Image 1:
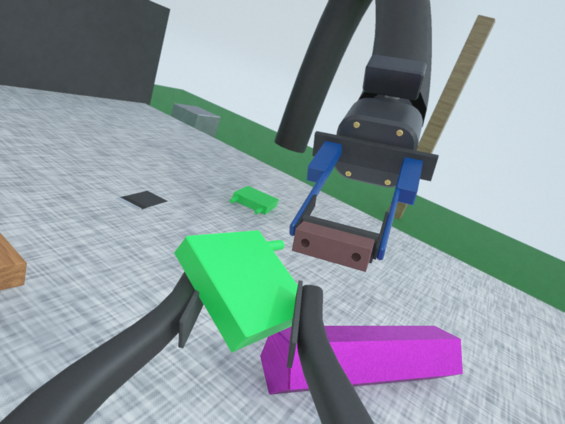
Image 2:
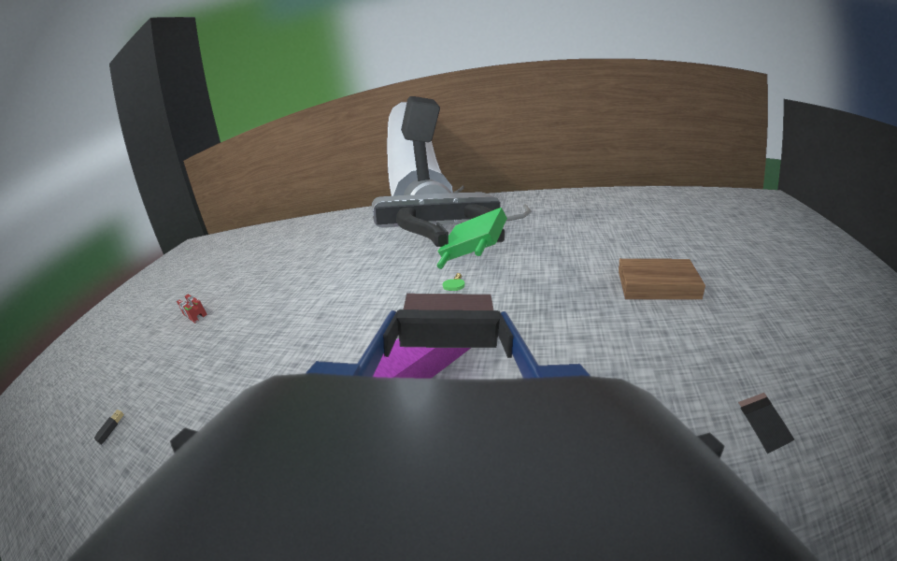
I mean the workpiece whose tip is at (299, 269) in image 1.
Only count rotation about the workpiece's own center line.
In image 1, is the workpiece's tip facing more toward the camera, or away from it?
away
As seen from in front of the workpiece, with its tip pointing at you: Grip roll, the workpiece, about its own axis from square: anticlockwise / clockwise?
anticlockwise
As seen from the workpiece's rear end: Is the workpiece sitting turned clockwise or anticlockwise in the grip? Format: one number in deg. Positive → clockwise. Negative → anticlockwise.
36
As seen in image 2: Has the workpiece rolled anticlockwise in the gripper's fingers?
yes
